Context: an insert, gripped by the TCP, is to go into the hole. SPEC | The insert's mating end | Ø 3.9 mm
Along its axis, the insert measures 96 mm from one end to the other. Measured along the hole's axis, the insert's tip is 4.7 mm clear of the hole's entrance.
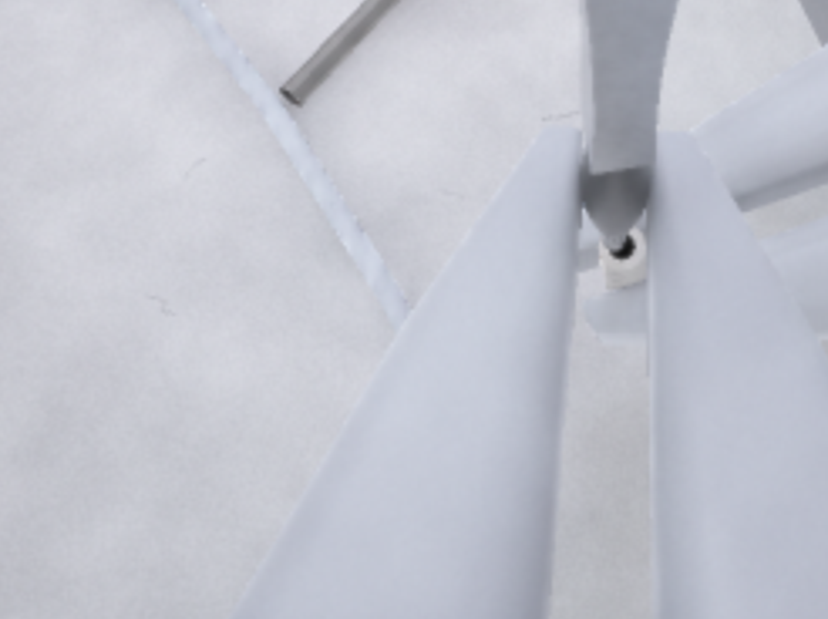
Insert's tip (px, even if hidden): [613, 238]
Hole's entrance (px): [621, 246]
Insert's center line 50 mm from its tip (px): [617, 138]
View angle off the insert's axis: 11°
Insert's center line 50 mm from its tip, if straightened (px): [593, 105]

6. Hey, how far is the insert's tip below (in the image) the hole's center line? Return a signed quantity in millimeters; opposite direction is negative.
0

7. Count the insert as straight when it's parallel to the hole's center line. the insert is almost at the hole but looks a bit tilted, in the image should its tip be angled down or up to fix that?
its tip should be angled down.

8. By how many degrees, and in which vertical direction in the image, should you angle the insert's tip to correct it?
4° down

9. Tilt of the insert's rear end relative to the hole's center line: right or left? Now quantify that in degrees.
Right, 3°

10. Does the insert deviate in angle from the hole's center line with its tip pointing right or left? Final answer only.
Left
